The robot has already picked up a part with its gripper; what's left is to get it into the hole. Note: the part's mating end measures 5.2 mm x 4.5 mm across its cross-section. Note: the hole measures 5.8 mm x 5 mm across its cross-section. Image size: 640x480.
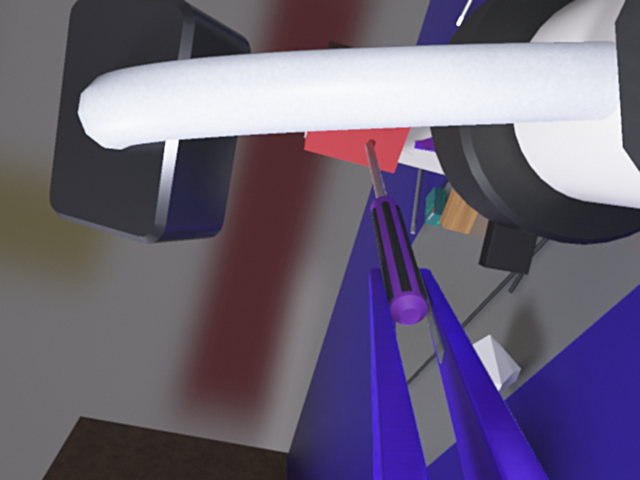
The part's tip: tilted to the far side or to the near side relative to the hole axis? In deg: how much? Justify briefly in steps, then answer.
If it were straight, the part would be seen about 20° from end-on
It's seen about 20° from end-on
Its back end leans 20 - 20 = 0°
Answer: 0 degrees

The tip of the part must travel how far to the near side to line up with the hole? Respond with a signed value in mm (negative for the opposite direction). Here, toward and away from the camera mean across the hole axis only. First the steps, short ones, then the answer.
Tip at [369, 145], hole at [371, 143]
Gap along the axis ≈ 8.5 mm
Pushed straight in, it lands at [368, 140]
Its miss has a component of 3.5 px to the near side
Scale that way ≈ 1.53 px/mm
Offset = 3.5 / 1.53 = 2.3 mm
Answer: -2.3

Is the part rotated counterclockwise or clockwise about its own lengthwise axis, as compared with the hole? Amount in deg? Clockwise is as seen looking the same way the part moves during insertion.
Unclear from this view: somewhere between 6 degrees clockwise and 24 degrees counterclockwise. I'd look again from closer, or from another side.

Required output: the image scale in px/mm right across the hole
1.6

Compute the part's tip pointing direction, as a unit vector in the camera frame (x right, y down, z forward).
[0.00, -0.50, 0.87]

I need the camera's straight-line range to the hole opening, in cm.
31.1 cm

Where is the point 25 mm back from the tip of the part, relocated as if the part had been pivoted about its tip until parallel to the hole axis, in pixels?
[372, 160]
